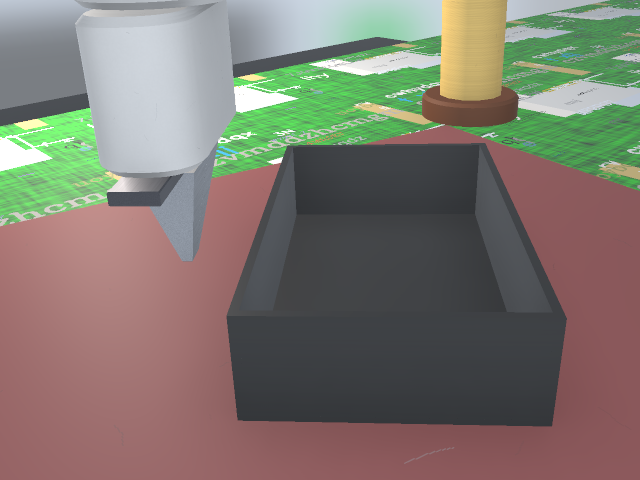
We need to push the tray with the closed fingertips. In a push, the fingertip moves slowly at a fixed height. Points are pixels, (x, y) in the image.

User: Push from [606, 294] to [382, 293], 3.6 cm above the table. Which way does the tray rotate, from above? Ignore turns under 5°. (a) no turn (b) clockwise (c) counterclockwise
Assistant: b
